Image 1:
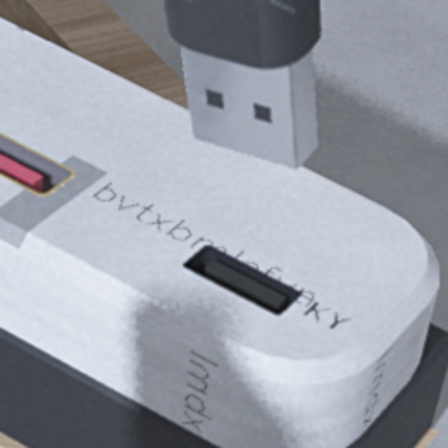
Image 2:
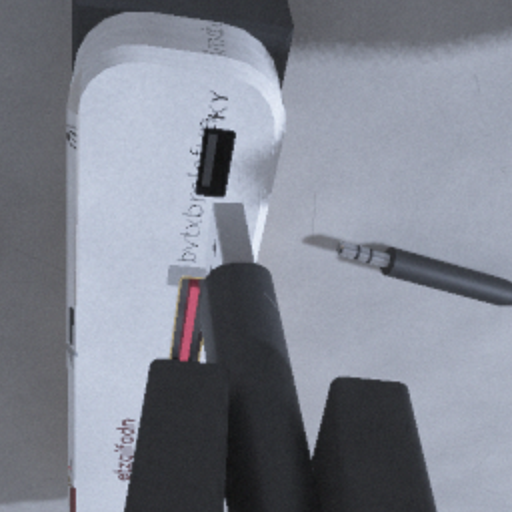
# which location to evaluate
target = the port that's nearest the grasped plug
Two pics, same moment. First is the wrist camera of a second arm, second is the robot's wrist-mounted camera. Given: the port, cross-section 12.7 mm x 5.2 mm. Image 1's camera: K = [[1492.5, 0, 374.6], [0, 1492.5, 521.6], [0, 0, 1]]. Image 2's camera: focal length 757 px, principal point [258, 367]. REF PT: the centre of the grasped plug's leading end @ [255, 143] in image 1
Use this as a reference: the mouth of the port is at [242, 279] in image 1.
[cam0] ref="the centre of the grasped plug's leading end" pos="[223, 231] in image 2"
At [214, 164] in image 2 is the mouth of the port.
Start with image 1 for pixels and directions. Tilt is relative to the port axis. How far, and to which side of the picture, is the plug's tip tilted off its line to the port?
11° to the right
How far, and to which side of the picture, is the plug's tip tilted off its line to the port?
11° to the right
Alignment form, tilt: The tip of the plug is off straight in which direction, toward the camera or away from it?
The tip is off straight by 2° away from the camera.
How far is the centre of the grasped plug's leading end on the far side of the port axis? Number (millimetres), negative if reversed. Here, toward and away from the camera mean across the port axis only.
0
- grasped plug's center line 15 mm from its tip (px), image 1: [242, 6]
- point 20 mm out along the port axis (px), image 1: [263, 122]
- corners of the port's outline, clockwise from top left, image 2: [203, 126], [236, 130], [225, 198], [194, 195]
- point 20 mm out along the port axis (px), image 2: [219, 239]
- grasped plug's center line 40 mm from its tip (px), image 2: [266, 476]
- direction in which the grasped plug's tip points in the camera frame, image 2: [-0.16, -0.83, 0.54]
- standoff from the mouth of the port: 18 mm
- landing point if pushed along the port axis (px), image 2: [218, 165]
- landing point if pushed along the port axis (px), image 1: [237, 281]
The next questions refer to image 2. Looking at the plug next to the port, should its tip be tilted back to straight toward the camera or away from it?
Its tip should be tilted back away from the camera.
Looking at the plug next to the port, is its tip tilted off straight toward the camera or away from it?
Its tip is tilted off toward the camera.
